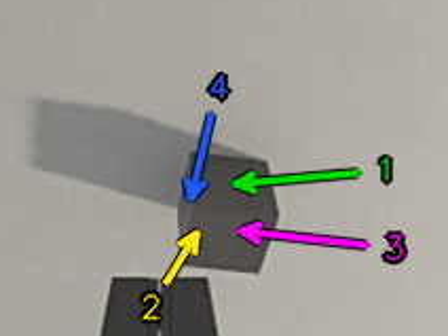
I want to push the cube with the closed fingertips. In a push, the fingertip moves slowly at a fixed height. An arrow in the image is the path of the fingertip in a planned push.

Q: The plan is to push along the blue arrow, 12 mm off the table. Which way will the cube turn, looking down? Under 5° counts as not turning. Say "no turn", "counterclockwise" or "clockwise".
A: counterclockwise
